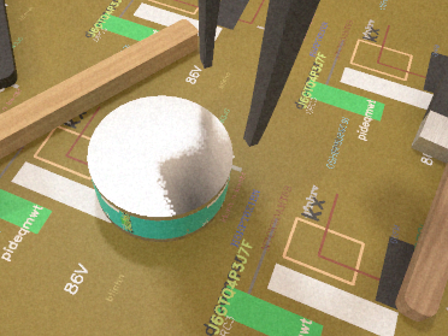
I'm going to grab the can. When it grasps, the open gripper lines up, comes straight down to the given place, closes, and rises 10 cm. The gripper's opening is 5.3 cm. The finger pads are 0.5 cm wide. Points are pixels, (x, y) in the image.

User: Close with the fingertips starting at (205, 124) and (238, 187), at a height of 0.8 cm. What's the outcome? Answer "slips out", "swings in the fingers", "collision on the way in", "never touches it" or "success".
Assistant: slips out
